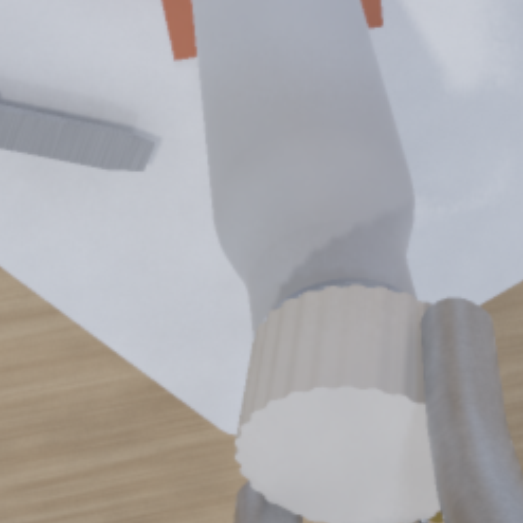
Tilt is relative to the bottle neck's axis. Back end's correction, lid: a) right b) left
a
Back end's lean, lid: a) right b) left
b
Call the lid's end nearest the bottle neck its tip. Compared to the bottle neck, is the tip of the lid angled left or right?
Right.
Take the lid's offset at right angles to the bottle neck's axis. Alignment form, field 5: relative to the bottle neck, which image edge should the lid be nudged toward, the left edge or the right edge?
Left edge
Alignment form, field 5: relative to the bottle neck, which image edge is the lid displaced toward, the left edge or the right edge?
Right edge
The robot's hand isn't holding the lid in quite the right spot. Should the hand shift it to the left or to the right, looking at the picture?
It should shift it to the left.
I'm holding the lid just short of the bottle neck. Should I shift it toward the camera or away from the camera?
I should shift it away from the camera.
